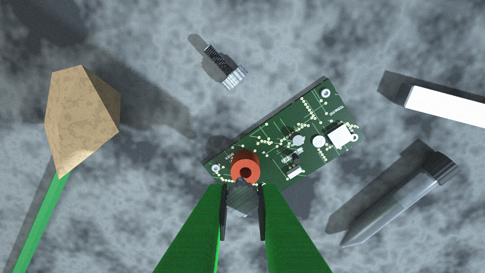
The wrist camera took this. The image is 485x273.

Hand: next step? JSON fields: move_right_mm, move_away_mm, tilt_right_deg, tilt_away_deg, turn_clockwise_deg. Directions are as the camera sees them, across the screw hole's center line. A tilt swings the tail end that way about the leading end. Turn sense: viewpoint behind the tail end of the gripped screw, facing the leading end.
{"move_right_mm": 2.5, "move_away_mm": 1.0, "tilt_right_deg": -2, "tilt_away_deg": 7, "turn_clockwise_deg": 0}
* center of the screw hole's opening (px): (245, 172)
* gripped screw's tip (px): (240, 182)
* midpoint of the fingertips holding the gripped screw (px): (242, 196)
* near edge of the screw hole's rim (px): (245, 167)
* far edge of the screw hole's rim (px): (245, 178)
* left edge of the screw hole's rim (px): (239, 172)
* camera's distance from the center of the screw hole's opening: 15.1 cm
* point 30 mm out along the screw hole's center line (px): (246, 202)
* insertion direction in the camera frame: [0.00, -0.31, 0.95]
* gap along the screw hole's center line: 13 mm
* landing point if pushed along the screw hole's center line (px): (240, 171)
